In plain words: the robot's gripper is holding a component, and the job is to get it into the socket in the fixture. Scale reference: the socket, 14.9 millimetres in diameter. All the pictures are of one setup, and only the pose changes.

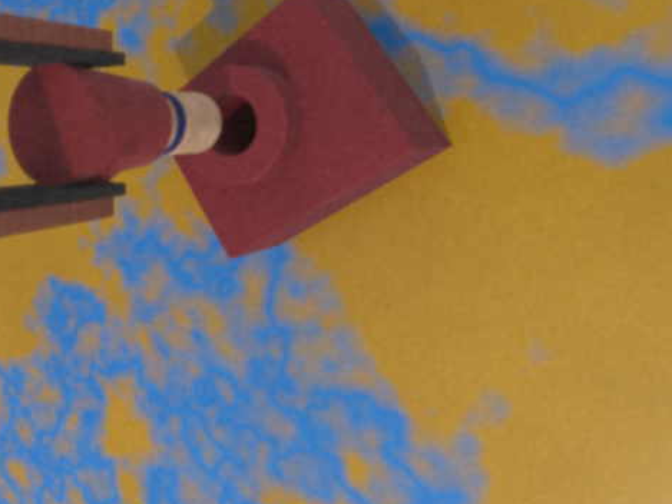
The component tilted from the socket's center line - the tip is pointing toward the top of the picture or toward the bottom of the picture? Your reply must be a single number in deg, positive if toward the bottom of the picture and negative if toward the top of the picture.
0
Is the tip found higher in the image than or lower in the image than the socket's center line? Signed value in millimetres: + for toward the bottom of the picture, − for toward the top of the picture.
-0.7
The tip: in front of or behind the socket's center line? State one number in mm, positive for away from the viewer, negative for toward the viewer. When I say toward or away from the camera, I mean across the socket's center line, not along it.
+2.8
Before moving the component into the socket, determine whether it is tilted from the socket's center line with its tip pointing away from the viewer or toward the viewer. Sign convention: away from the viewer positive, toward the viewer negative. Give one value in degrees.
0

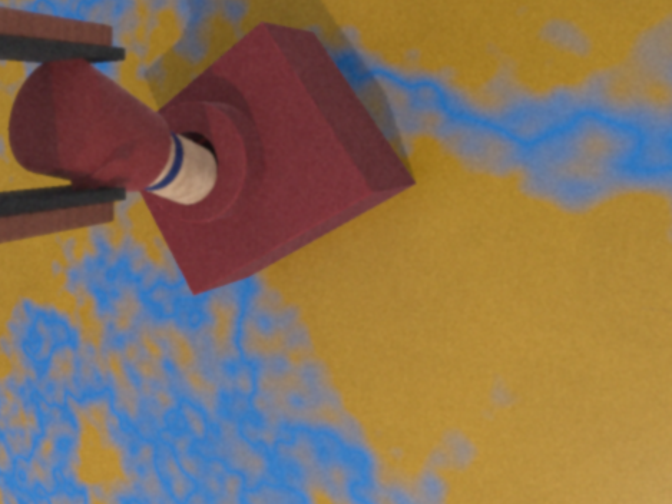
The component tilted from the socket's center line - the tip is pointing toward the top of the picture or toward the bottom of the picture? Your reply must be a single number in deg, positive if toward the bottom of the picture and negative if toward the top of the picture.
+17
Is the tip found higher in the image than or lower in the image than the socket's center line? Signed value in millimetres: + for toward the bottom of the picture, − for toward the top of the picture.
+3.0
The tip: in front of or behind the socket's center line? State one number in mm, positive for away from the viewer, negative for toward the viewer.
-1.4
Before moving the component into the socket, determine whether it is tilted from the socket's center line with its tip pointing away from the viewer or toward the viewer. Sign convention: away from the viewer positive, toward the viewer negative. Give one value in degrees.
+3

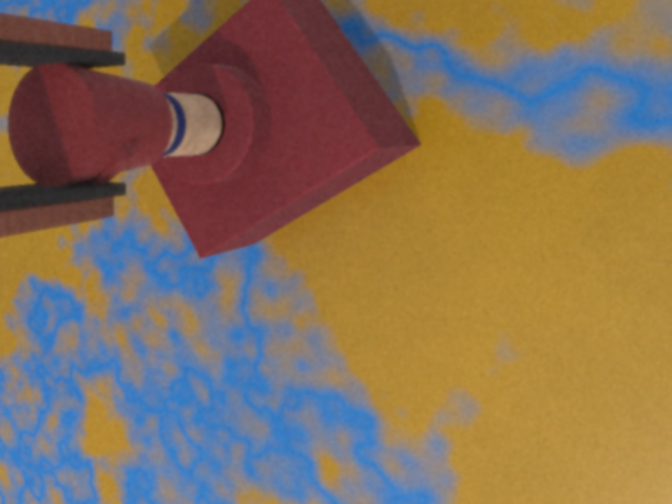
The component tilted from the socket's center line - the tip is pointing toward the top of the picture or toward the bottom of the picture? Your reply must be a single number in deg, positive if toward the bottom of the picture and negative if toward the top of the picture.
+1
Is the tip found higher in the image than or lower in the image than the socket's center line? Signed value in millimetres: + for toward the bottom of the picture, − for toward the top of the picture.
+0.2
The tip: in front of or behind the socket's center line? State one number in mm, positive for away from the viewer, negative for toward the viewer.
-2.2
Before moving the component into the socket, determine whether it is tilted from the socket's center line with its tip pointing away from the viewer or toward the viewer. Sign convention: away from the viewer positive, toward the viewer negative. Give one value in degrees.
0

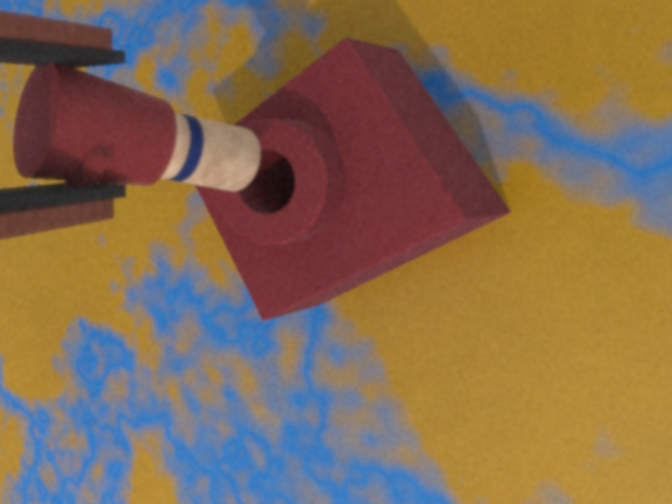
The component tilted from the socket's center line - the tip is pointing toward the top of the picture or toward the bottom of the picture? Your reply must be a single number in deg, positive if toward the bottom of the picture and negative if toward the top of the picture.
+10
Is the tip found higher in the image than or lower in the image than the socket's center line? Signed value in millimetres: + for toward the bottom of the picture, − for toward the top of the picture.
-5.0
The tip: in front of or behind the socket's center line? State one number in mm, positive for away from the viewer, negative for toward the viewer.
-0.4
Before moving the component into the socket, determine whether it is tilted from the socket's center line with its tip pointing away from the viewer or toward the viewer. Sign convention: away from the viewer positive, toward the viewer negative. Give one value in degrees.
-18

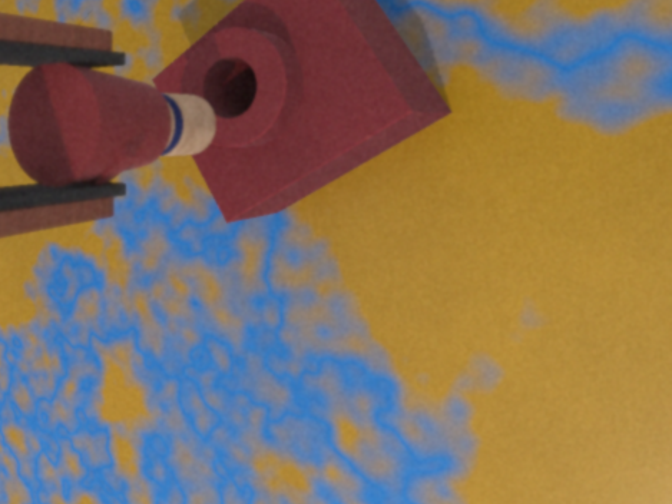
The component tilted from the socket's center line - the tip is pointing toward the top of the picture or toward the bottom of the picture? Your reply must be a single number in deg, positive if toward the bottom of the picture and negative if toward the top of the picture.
+1
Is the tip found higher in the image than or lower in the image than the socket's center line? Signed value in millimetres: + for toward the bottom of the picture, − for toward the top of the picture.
+9.0
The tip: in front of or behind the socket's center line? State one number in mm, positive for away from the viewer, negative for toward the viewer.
+3.0
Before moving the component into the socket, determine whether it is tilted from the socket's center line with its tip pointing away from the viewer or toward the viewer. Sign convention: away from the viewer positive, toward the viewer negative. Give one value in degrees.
+3

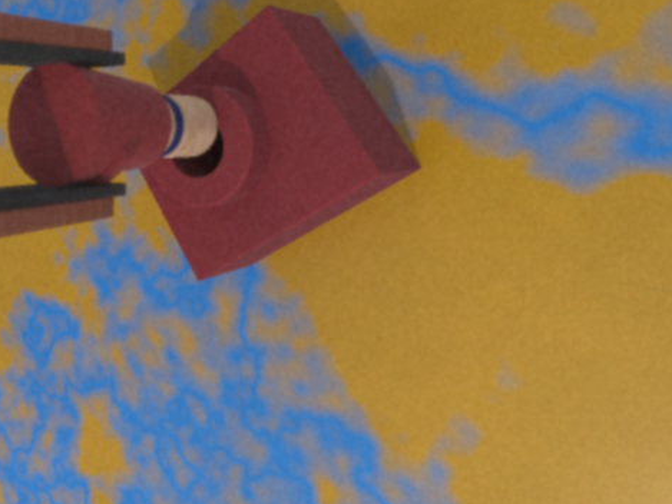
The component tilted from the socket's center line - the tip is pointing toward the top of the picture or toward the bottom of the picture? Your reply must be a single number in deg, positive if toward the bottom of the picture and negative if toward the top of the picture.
+1
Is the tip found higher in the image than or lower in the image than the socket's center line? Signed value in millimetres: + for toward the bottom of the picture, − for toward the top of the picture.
-4.7
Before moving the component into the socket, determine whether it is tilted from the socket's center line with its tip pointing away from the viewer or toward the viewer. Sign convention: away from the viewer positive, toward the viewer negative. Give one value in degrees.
+1

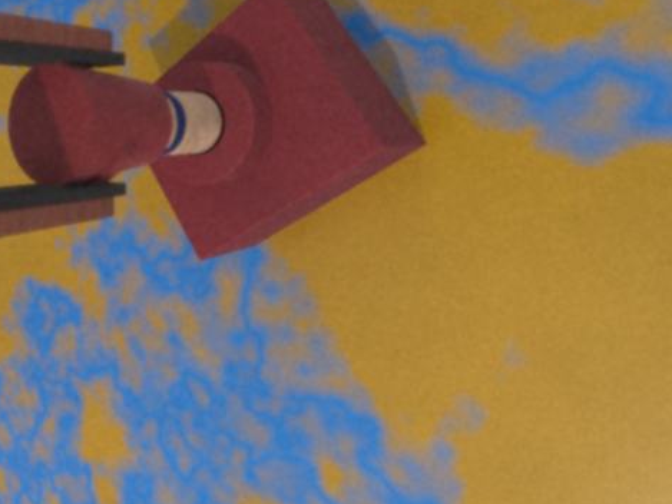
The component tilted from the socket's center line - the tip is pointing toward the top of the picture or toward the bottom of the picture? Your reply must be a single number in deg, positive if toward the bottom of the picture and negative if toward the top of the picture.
0
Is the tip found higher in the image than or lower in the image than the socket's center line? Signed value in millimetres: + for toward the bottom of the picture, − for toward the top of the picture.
0.0
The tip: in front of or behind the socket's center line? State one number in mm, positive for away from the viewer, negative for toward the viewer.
0.0
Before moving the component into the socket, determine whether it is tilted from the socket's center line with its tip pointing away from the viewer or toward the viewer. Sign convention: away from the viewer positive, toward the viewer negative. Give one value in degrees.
0

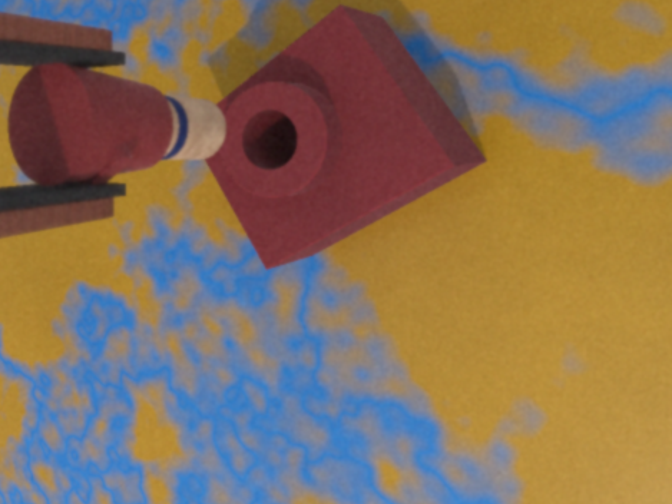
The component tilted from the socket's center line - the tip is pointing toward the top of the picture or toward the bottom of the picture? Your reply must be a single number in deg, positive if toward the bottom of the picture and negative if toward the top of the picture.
+2
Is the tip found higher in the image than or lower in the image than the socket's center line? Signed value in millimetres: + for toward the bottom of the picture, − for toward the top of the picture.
-2.9
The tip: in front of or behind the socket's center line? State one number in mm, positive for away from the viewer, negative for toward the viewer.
+5.9
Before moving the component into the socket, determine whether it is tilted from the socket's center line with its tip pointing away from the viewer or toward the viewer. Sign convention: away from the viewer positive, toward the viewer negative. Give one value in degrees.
-2
